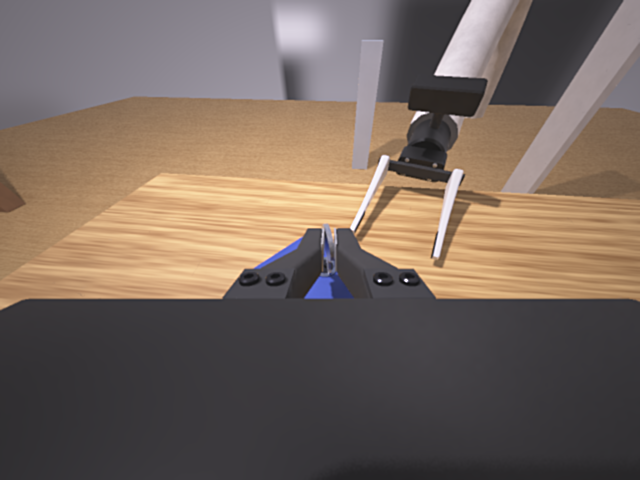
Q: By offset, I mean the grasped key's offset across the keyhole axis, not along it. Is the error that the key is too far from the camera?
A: No
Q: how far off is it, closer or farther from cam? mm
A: closer, 7.8 mm
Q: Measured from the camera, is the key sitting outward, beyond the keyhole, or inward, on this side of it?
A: Inward
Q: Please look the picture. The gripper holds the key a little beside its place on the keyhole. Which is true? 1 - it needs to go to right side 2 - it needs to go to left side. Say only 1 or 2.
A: 2
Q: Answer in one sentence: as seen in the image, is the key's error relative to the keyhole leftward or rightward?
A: Its error is rightward.
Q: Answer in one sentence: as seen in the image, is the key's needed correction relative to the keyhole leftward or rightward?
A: Its needed correction is leftward.
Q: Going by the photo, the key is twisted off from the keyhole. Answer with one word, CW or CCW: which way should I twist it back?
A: CCW
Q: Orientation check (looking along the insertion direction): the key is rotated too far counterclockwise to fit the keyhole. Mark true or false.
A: False
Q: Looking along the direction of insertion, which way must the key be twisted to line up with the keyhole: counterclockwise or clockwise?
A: counterclockwise
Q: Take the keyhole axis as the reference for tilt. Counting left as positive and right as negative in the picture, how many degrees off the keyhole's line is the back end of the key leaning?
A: 2°
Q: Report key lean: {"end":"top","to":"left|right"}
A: {"end":"top","to":"left"}
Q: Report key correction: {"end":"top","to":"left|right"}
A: {"end":"top","to":"right"}
